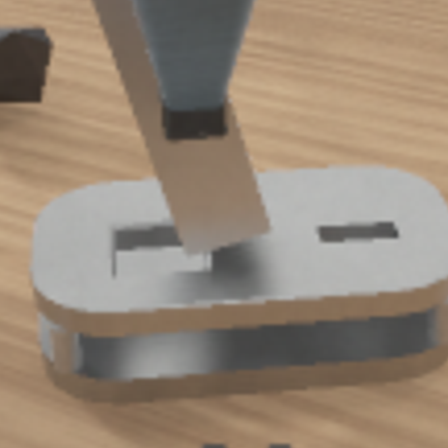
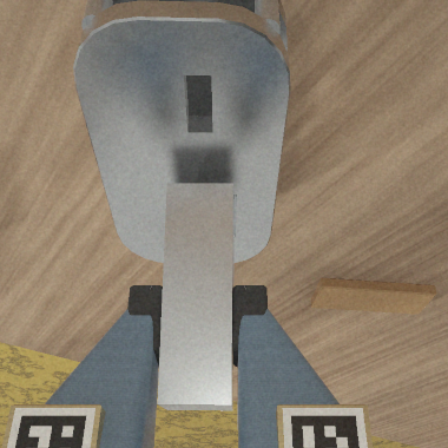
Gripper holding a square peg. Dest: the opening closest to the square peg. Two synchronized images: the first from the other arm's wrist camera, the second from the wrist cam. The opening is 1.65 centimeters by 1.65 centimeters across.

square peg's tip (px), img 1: (224, 222)
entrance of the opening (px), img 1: (159, 246)
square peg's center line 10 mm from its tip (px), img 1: (208, 177)
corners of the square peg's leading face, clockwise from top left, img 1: (178, 213), (259, 188), (272, 231), (186, 258)
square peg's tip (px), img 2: (202, 198)
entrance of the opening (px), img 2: (204, 216)
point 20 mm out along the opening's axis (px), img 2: (201, 276)
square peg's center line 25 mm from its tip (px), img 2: (200, 292)
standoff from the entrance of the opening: 0.4 cm
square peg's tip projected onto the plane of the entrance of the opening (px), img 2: (203, 186)
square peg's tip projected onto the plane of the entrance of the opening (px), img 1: (224, 241)
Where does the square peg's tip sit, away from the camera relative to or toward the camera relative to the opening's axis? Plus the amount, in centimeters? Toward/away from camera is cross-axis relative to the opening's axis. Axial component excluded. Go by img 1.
0.0 cm
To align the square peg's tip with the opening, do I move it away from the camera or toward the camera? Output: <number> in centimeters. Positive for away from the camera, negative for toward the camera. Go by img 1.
0.0
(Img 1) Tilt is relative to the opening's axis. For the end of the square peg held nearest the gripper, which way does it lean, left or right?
left
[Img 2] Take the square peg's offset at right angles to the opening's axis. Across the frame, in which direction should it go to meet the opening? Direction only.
right
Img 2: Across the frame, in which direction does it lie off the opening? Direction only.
left
